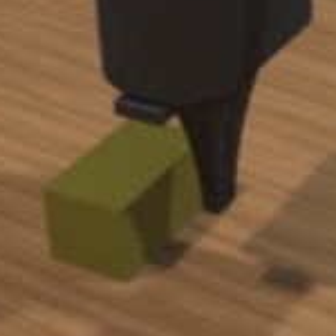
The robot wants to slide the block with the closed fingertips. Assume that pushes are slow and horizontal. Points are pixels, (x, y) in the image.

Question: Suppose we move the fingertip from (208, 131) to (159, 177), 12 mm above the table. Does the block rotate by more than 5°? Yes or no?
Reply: No
